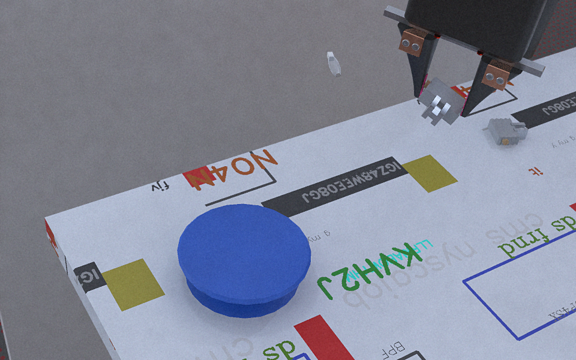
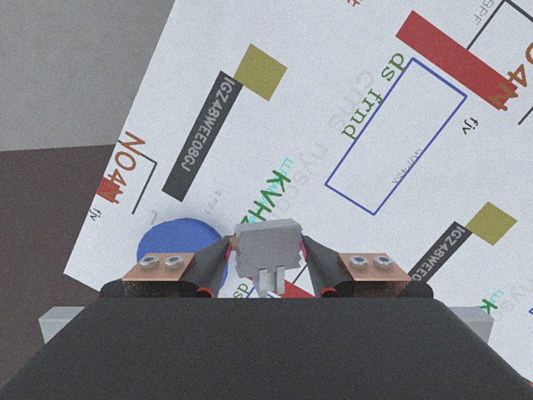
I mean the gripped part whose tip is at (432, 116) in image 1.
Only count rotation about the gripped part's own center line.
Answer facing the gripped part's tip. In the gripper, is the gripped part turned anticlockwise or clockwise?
clockwise
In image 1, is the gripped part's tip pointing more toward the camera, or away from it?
toward
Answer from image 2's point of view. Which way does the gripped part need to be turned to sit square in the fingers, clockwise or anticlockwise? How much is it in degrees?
18.6° clockwise
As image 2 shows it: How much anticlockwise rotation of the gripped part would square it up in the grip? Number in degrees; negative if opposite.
-18.6
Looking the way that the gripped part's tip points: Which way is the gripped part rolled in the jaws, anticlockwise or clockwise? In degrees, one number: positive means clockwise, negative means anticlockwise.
-18.6
